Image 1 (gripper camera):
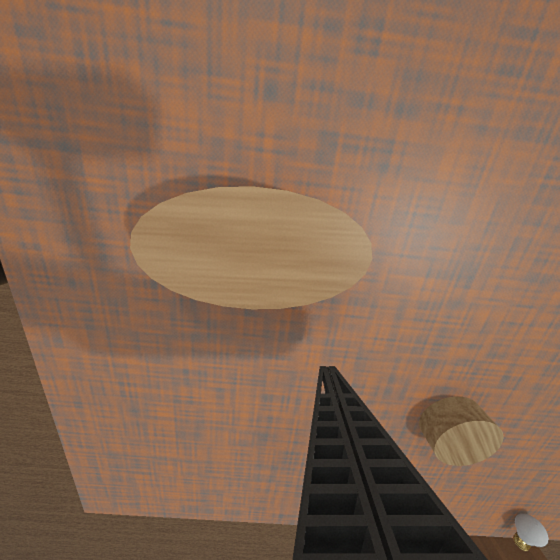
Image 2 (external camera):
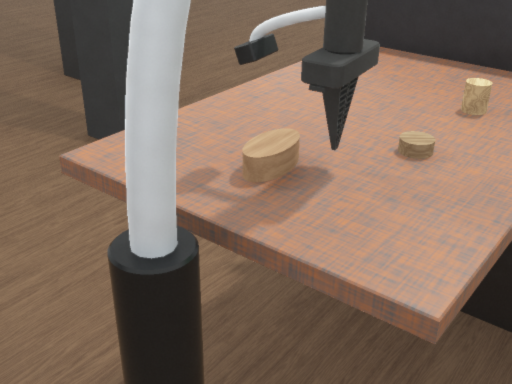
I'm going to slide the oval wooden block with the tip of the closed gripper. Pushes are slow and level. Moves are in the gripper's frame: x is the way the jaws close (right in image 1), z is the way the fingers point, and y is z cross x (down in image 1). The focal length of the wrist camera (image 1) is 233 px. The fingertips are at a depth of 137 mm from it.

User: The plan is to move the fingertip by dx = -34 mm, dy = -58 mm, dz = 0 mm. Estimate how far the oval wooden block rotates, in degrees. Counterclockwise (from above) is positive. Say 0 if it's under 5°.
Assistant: 0

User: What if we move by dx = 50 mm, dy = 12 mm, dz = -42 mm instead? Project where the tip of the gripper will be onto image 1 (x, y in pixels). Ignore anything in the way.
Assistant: (456, 459)

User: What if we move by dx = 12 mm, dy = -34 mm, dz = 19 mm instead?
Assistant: (344, 303)

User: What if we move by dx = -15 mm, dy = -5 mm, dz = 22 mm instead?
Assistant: (298, 339)

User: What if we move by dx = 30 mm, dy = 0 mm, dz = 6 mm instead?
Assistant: (374, 363)
